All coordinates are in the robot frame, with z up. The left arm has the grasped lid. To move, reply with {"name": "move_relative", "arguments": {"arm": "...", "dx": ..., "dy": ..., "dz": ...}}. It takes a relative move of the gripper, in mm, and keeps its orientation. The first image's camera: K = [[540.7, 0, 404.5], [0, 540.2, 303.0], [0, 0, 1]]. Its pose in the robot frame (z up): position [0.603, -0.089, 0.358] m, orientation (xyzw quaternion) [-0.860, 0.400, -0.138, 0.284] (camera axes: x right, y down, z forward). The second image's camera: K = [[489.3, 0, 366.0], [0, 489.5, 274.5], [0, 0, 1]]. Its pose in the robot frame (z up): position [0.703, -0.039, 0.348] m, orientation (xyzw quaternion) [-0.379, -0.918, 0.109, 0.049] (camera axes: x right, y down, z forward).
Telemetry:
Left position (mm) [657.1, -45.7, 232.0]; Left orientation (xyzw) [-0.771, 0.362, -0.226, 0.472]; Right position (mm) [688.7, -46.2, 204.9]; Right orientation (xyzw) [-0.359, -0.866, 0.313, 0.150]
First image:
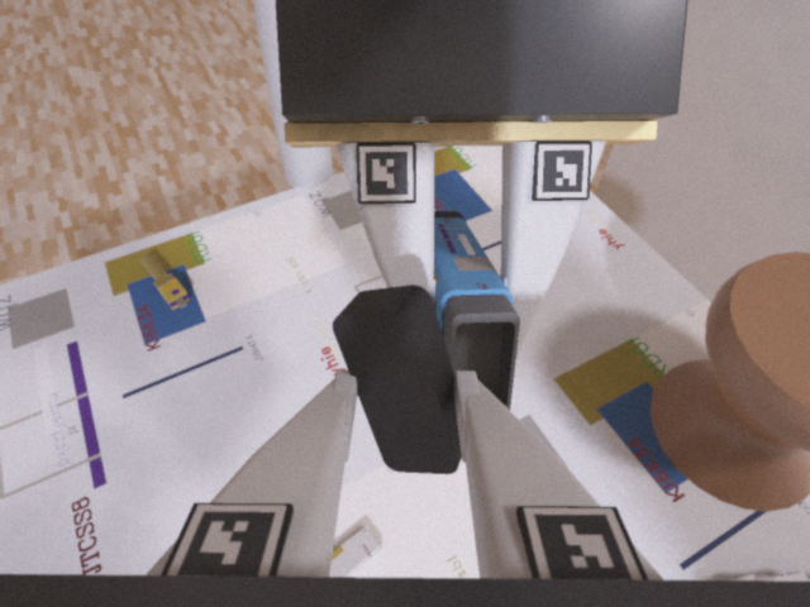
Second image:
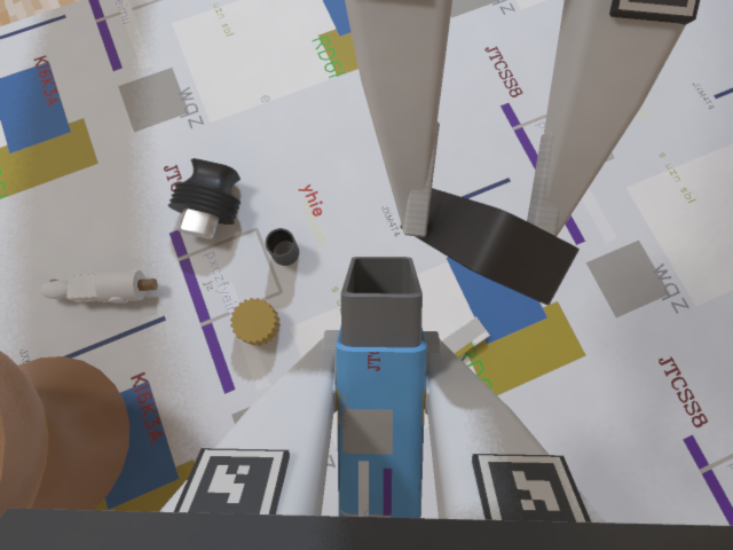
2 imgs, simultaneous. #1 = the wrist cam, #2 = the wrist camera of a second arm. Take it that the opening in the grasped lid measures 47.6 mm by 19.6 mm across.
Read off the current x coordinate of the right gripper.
688.7
